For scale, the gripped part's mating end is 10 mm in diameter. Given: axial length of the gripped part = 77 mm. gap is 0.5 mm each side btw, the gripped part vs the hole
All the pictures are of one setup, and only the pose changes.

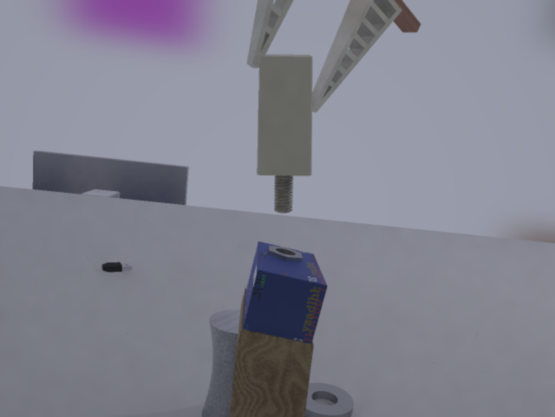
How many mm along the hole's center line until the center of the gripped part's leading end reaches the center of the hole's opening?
20.9 mm

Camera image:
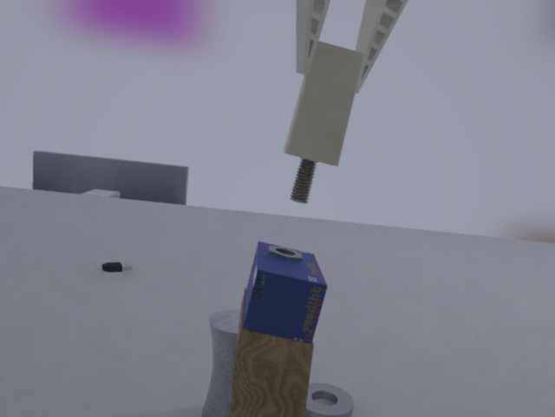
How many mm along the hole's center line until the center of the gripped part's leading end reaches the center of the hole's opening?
27.6 mm

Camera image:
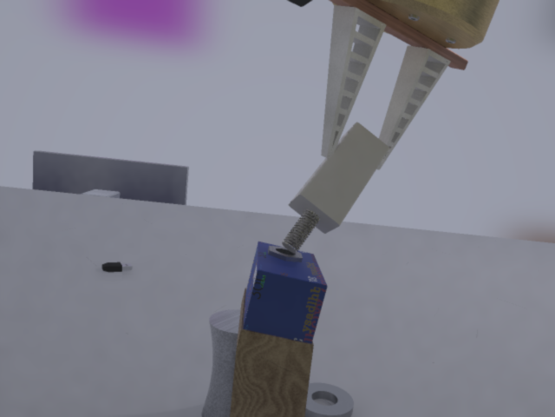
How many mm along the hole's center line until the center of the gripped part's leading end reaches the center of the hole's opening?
2.7 mm

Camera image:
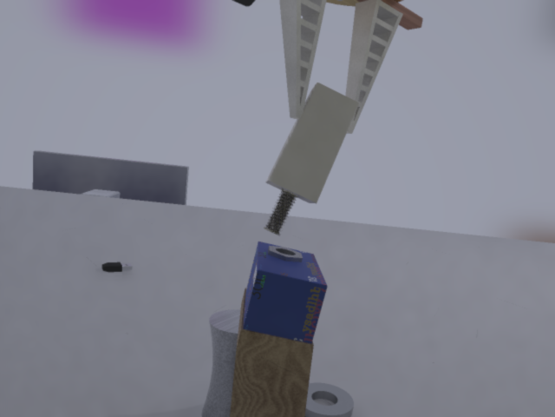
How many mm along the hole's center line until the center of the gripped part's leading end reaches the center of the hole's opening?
9.0 mm

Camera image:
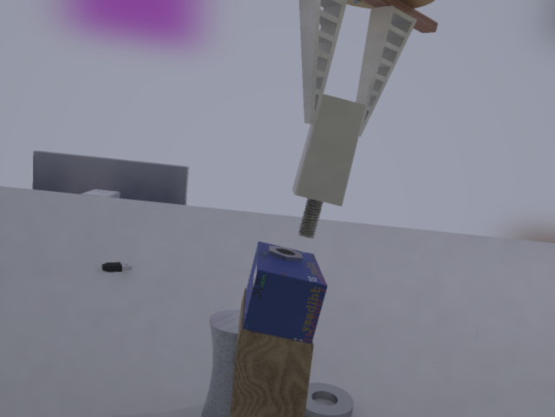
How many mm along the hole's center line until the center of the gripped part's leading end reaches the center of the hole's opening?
7.0 mm

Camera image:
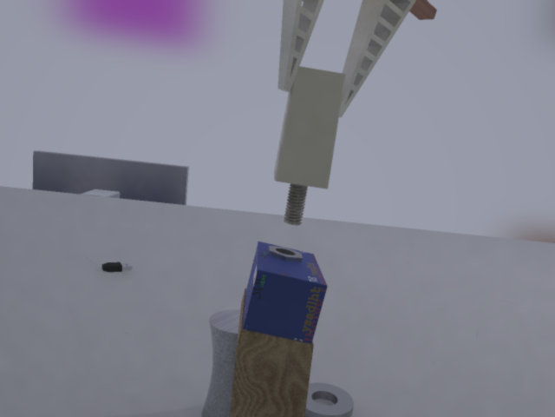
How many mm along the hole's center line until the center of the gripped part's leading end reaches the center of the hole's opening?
15.9 mm

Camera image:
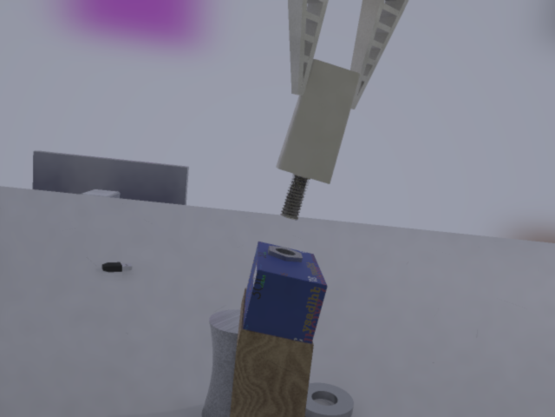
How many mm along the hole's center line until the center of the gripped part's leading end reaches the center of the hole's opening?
18.7 mm

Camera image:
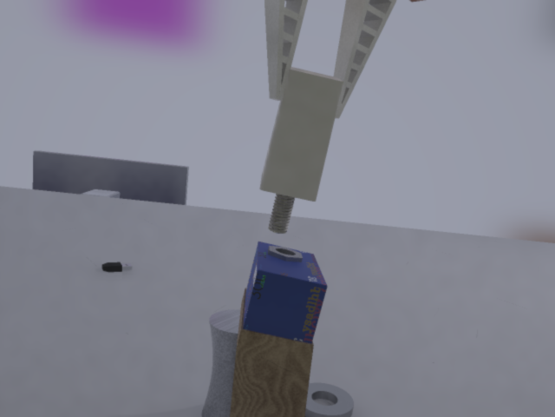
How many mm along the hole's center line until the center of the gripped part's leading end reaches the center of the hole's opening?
12.5 mm
